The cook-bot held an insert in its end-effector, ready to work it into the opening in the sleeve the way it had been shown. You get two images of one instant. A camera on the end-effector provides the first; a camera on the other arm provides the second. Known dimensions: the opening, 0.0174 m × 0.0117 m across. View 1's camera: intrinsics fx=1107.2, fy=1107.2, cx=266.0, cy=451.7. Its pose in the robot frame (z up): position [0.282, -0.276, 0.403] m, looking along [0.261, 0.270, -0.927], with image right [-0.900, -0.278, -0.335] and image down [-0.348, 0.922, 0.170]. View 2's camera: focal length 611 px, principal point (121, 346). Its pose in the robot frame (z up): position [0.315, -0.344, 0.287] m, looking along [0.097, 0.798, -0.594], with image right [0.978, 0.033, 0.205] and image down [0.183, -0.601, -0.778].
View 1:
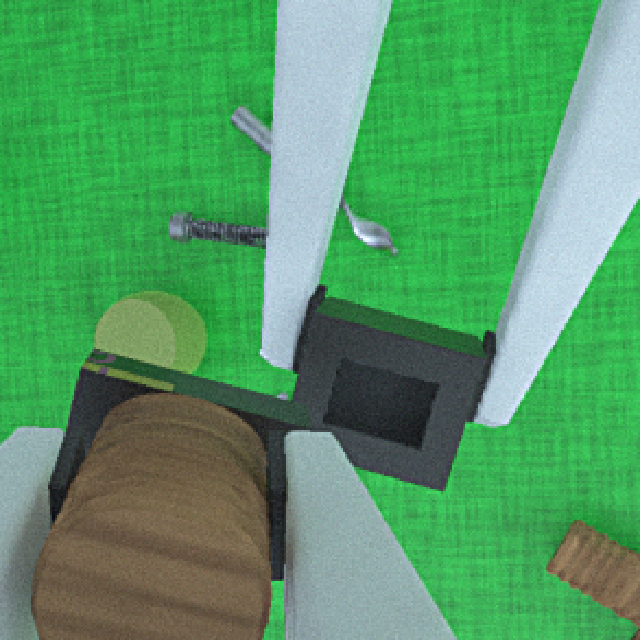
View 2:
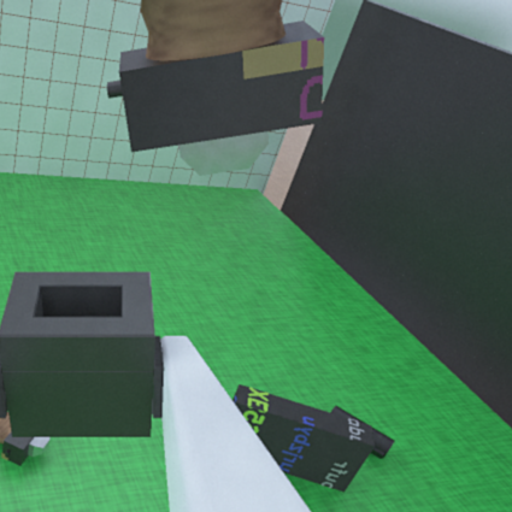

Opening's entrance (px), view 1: (379, 403)
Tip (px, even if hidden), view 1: (191, 411)
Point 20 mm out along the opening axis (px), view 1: (374, 428)
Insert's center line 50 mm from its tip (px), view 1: (167, 525)
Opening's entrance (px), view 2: (79, 300)
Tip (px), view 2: (222, 166)
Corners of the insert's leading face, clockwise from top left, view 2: (197, 164), (244, 157), (249, 168), (199, 175)
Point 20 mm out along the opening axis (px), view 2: (75, 210)
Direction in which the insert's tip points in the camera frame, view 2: [0.16, 0.79, 0.59]
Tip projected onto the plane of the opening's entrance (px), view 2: (210, 291)
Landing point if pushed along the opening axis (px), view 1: (223, 380)
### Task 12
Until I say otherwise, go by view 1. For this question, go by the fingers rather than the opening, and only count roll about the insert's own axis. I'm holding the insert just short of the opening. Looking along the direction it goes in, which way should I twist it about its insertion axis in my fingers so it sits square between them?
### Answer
Counterclockwise
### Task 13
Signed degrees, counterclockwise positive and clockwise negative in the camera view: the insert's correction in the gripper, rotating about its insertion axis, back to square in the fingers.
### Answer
14°
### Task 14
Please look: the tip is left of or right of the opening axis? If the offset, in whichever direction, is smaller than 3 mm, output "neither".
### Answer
Left
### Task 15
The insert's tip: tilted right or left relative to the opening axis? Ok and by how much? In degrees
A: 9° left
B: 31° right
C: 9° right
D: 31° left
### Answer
A
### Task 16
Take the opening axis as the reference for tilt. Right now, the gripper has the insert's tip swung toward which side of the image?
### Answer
Left
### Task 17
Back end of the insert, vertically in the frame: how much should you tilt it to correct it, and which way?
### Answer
3°, up
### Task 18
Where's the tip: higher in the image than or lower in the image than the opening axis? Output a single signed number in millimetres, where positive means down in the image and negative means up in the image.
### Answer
-3.3
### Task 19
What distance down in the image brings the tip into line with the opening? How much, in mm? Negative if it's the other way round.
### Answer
3.3
